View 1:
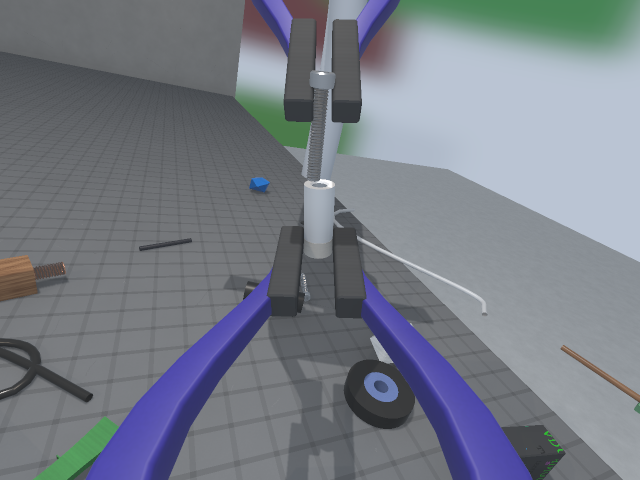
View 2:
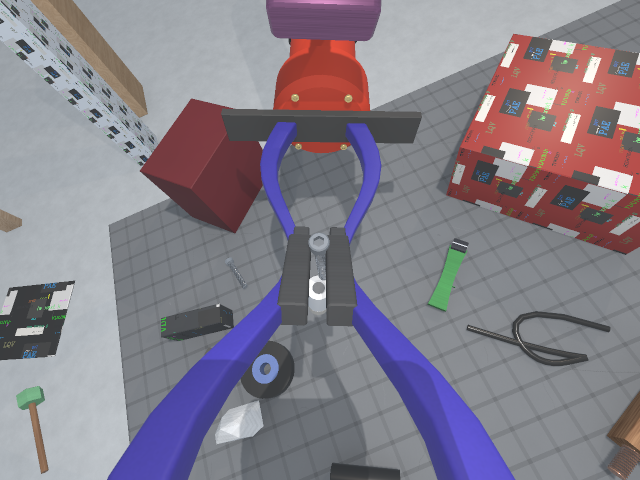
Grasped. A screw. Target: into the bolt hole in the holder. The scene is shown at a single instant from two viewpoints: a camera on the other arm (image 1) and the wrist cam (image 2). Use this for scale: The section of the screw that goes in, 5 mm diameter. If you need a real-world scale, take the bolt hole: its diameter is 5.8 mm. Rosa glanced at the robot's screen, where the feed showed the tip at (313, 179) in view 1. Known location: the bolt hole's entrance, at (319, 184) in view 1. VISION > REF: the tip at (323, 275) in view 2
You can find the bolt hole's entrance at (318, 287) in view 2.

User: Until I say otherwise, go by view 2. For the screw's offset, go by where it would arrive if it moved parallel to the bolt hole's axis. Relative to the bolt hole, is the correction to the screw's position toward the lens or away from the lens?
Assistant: Toward the lens
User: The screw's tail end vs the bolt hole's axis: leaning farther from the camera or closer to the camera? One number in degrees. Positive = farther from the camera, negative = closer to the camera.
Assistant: 1.4
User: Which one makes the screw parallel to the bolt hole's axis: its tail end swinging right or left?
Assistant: Right
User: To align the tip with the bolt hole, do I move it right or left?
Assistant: Left
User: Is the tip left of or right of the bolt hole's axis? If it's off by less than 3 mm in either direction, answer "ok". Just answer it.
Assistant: ok
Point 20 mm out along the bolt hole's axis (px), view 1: (321, 128)
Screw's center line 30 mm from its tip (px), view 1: (321, 87)
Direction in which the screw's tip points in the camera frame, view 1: [-0.10, 0.86, 0.50]
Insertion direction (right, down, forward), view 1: [-0.03, 0.88, 0.48]
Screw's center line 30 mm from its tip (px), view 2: (319, 246)
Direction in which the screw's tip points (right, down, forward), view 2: [0.07, 0.46, 0.89]
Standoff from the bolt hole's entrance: 3.2 mm
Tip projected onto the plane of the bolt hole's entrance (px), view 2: (323, 278)
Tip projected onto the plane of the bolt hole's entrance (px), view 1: (313, 188)
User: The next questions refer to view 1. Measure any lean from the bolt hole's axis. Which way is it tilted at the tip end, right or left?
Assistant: left
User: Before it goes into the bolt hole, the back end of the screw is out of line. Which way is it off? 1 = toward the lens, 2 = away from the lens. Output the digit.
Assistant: 1
